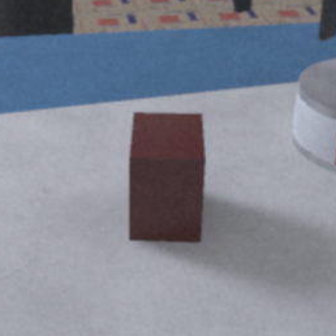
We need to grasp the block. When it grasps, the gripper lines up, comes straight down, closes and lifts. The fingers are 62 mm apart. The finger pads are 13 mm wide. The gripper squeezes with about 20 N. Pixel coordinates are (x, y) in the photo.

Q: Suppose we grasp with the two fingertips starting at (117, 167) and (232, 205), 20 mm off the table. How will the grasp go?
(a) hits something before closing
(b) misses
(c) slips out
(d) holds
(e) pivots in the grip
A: d
